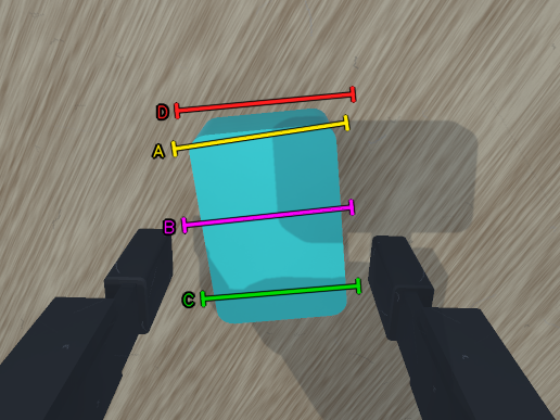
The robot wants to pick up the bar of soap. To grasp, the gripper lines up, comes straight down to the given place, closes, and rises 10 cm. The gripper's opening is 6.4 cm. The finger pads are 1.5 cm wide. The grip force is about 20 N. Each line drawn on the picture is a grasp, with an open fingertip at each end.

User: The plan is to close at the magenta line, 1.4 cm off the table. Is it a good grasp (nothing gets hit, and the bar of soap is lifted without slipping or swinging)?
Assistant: Yes.
